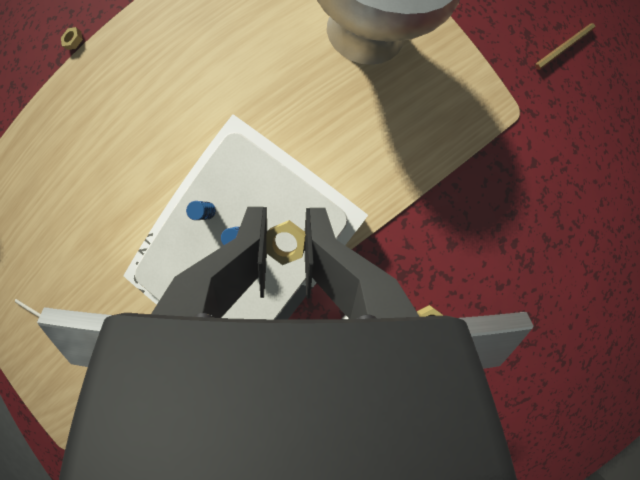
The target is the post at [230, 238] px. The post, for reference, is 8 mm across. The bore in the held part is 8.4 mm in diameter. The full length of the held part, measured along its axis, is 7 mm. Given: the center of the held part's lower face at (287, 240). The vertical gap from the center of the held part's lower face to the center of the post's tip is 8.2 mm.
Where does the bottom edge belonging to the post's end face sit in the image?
(230, 248)

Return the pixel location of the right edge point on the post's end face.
(240, 238)

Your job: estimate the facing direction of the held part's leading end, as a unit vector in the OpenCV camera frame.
[0.04, -0.20, 0.98]

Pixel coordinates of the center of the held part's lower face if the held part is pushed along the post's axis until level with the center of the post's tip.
(288, 238)

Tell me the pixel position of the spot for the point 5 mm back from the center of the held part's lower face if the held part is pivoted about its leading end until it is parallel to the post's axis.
(286, 241)

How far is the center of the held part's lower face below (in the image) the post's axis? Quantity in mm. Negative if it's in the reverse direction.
+0.1

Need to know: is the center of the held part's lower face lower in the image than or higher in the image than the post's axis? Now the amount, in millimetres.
lower, 0.1 mm

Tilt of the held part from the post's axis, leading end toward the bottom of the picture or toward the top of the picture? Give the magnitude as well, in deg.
up, 8°

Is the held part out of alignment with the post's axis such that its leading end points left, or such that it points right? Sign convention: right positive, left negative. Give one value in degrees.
+4
